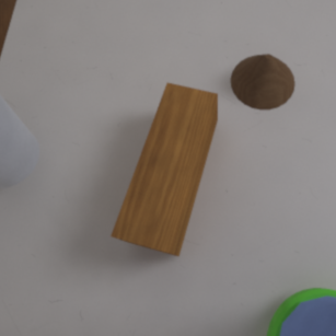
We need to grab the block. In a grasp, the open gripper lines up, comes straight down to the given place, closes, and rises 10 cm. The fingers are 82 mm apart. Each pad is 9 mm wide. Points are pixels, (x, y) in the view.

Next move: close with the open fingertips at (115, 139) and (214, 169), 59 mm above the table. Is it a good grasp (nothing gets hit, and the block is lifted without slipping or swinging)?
No
